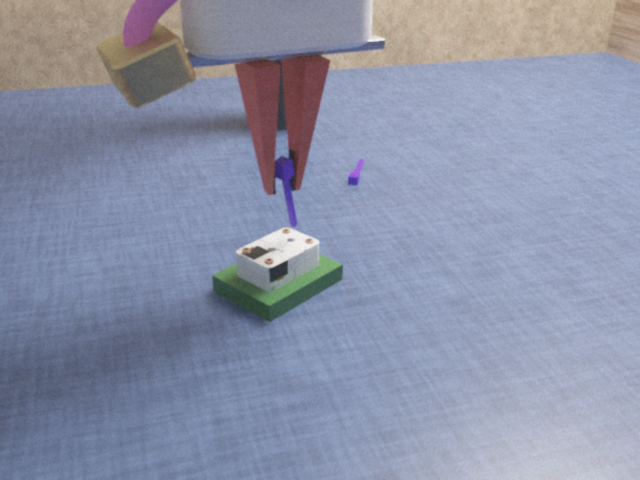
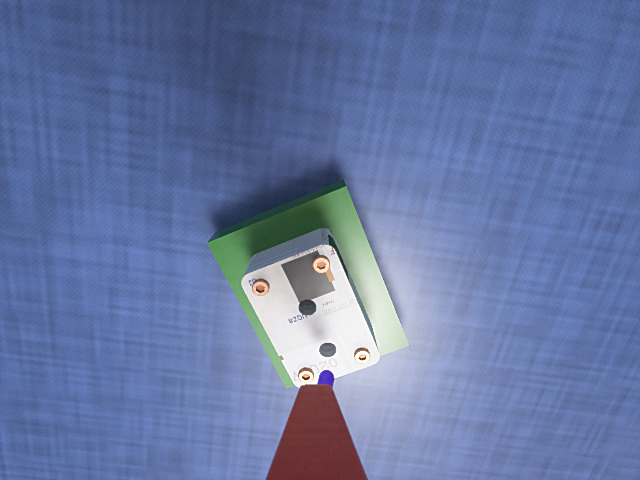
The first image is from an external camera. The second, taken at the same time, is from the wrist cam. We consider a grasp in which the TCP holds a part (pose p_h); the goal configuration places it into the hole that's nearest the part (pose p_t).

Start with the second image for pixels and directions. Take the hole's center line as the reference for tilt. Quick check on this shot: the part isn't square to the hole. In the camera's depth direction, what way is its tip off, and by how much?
Away from the camera, 13°
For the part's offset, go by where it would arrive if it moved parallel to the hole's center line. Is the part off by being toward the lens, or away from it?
Away from the lens, 2 mm.
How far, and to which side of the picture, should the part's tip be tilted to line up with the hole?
7° to the left
